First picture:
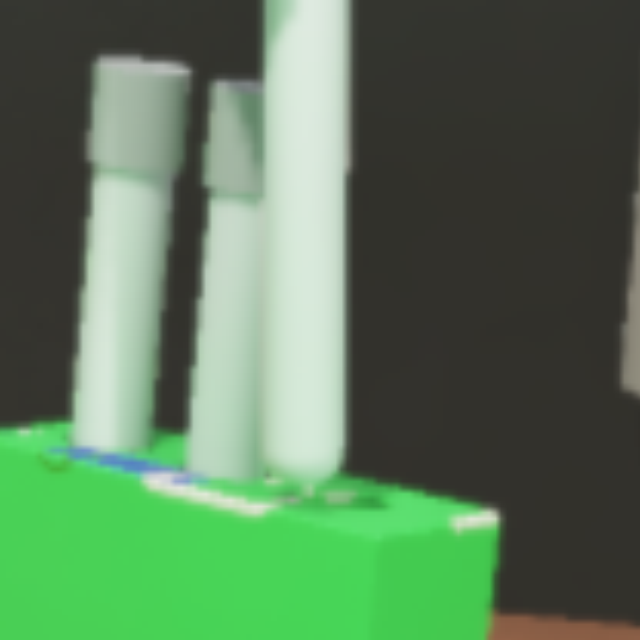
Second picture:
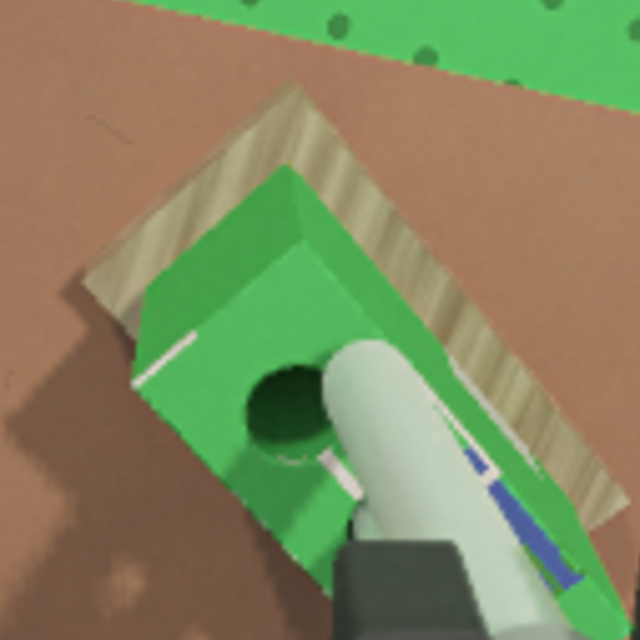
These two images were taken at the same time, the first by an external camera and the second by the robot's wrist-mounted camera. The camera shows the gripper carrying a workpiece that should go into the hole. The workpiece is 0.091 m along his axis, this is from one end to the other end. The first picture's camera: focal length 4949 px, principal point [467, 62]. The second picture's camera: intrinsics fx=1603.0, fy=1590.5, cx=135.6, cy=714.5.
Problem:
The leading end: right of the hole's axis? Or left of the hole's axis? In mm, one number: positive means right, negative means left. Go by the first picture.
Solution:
-5.8
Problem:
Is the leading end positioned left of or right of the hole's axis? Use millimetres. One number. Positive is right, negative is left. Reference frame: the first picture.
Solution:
-5.8
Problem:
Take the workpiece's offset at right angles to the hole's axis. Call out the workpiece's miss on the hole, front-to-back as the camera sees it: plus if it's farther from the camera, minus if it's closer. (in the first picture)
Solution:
-7.7 mm
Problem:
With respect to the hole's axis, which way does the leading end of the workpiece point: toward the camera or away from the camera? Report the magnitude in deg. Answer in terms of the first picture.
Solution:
away, 1 degree
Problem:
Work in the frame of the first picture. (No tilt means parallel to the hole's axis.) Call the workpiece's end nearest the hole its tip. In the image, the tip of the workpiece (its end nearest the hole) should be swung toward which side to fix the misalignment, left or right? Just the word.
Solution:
left
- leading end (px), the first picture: [301, 486]
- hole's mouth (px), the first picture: [345, 498]
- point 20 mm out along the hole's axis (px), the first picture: [360, 347]
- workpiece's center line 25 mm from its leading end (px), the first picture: [303, 294]
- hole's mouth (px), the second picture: [295, 416]
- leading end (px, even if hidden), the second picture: [360, 372]
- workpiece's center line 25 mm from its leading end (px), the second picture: [399, 447]
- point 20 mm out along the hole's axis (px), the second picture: [302, 477]
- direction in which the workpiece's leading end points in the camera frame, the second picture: [-0.04, -0.50, 0.86]
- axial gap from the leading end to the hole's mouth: 2.6 mm
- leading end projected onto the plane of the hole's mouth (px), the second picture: [358, 366]
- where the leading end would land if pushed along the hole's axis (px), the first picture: [300, 506]
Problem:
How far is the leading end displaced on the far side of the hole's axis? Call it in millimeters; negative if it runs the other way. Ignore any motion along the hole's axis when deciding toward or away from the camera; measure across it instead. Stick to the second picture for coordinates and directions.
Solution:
-4.6
